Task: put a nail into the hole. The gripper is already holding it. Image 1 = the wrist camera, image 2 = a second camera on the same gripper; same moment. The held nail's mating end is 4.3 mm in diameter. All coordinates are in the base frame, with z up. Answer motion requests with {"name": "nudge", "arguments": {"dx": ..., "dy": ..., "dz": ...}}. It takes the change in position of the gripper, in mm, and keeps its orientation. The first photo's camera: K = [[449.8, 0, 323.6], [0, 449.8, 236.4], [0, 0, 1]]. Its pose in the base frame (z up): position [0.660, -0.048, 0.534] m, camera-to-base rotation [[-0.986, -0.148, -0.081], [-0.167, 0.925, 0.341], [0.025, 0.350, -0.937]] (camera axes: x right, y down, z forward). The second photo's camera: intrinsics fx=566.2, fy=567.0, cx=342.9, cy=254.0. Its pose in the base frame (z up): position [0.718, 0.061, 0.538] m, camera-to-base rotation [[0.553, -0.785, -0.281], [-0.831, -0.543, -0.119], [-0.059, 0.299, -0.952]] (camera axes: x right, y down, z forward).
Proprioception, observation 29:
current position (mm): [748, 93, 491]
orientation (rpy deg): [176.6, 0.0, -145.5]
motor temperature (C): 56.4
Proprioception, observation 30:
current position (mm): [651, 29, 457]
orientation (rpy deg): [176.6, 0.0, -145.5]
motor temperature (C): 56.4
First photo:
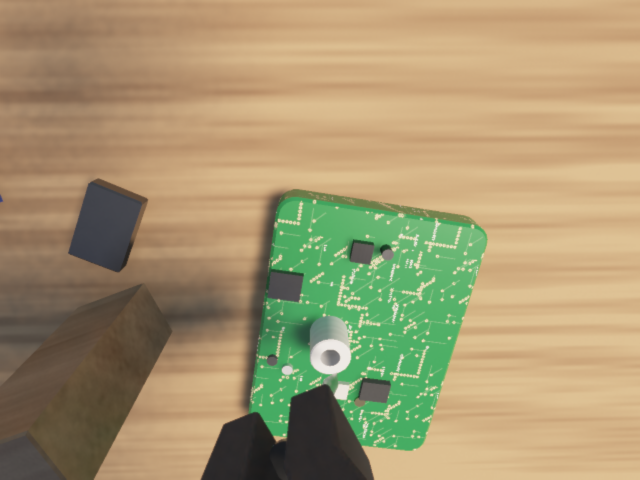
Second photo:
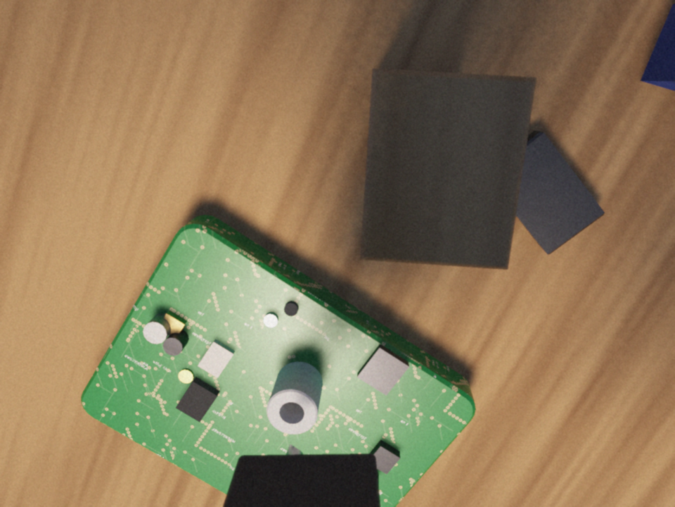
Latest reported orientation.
[176.6, 0.0, -145.5]
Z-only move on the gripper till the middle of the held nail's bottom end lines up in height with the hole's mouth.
{"name": "nudge", "arguments": {"dx": 0, "dy": 0, "dz": -10}}
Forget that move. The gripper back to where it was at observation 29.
{"name": "nudge", "arguments": {"dx": 97, "dy": 64, "dz": 34}}
